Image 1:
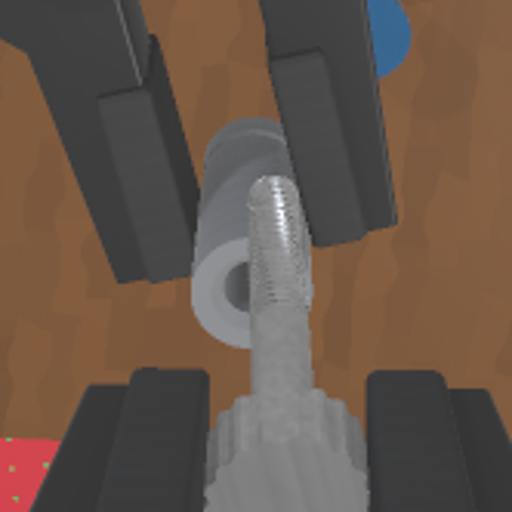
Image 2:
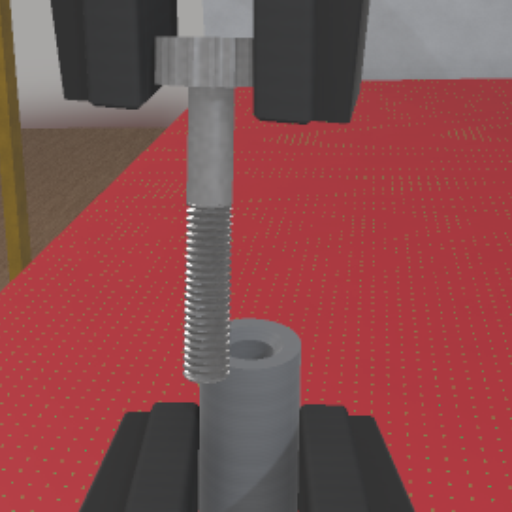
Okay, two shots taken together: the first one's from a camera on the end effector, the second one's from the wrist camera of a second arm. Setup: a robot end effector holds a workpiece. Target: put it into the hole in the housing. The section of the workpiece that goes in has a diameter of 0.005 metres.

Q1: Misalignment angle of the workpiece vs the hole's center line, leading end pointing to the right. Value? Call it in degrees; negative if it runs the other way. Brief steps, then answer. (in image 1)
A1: Leading end at (273, 195)
30 mm back along its center line: (285, 446)
If it were straight, that would be at (274, 399)
The difference has a component of 11.3 px to the right
At about 13.6 px/mm, that's 11.3 / 13.6 = 0.8 mm
Its back end leans asin(0.8 / 30) = 2° that way, so its leading end points to the left
Answer: -2
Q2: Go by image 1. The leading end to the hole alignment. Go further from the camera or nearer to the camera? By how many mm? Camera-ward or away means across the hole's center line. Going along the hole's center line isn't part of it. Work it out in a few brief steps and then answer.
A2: Image 1: leading end at (273, 195), hole at (251, 293)
Image 2: leading end at (206, 374), hole at (250, 342)
Let g be the gap along the axis, d the offset away from image 1's camera, and s the offset to the right in image 1
s ≈ 2.0 mm
In image 1 it looks -8.7 mm out along the axis: 0.53 g + 0.85 d - 0.01 s = -8.7
In image 2 it looks -3.3 mm out along the axis: 0.89 g + 0.45 d + 0.11 s = -3.3
Solving: g = 1.8 mm, d = -11.3 mm
Answer: further, 11.3 mm
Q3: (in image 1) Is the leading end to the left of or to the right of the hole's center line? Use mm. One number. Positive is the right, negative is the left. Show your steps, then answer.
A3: Leading end at (273, 195), hole at (251, 293)
Gap along the axis ≈ 1.9 mm
Pushed straight in, it lands at (273, 186)
Its miss has a component of 20.7 px to the right
Scale that way ≈ 10.27 px/mm
Offset = 20.7 / 10.27 = 2.0 mm
Answer: 2.0
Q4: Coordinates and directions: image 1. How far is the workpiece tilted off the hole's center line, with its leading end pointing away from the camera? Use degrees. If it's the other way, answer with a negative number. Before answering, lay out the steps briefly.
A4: Leading end at (273, 195)
30 mm back along its center line: (285, 446)
If it were straight, that would be at (274, 399)
The difference has a component of 49.6 px further from the camera
At about 12.13 px/mm, that's 49.6 / 12.13 = 4.1 mm
Its back end leans asin(4.1 / 30) = 8° that way, so its leading end points nearer to the camera
Answer: -8
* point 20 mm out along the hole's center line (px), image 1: (248, 429)
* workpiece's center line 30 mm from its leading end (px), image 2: (211, 87)
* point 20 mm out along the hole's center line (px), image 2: (252, 177)
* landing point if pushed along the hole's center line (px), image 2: (206, 392)
